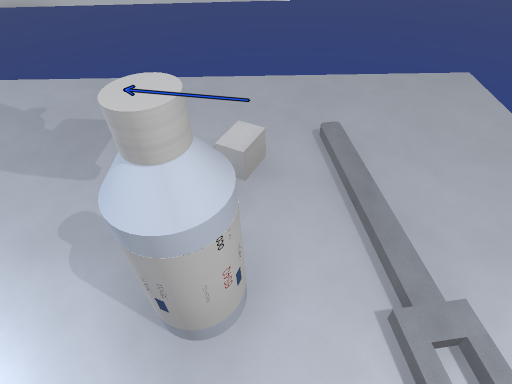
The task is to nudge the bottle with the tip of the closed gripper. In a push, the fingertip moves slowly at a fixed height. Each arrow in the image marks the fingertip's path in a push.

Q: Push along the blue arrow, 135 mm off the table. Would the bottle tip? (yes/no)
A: yes
